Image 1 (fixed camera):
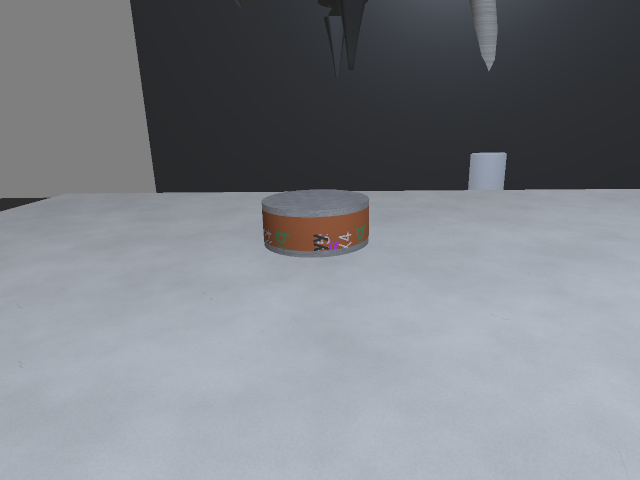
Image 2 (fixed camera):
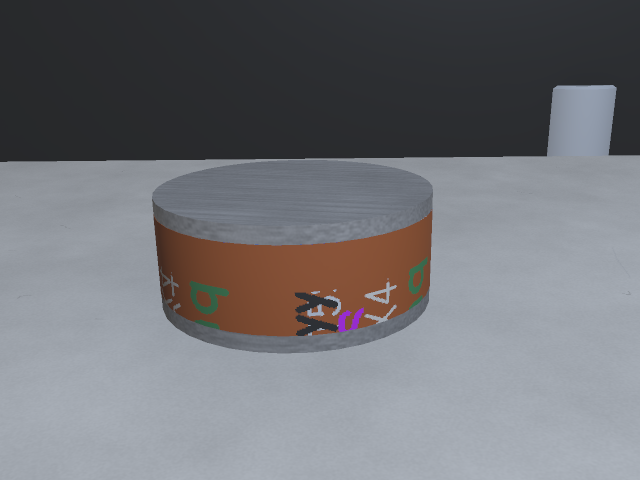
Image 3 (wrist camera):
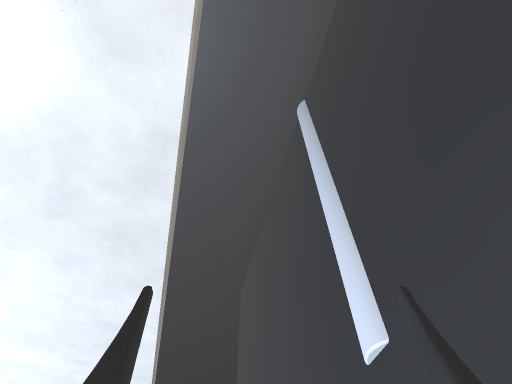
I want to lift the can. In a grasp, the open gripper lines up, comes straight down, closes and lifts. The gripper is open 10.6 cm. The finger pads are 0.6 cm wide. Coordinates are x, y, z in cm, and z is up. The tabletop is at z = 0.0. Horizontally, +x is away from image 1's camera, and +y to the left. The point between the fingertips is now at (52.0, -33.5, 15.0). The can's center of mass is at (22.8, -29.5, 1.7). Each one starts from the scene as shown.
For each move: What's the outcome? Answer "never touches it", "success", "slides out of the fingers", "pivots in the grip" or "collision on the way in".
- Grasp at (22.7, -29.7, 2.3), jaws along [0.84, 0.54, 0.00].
success
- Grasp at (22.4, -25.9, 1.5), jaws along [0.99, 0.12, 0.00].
slides out of the fingers
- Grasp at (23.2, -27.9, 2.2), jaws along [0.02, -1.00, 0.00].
collision on the way in
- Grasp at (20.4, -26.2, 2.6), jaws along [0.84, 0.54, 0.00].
slides out of the fingers
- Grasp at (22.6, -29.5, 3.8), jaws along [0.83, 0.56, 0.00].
never touches it
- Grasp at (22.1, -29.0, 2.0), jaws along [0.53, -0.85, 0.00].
success
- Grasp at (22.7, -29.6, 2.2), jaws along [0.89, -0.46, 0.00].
success
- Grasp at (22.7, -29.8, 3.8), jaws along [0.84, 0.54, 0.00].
never touches it
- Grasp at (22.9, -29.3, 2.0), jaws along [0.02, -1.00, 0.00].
success
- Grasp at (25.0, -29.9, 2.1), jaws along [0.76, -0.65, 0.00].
collision on the way in
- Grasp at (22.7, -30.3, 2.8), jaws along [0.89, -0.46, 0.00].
success
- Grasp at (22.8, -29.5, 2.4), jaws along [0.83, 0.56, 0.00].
success
